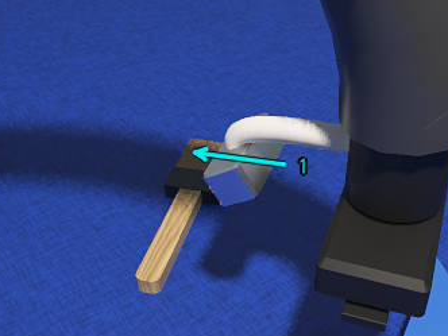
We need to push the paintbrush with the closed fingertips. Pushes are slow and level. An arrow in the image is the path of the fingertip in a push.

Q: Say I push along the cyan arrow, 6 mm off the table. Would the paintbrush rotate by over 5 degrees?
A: Yes.
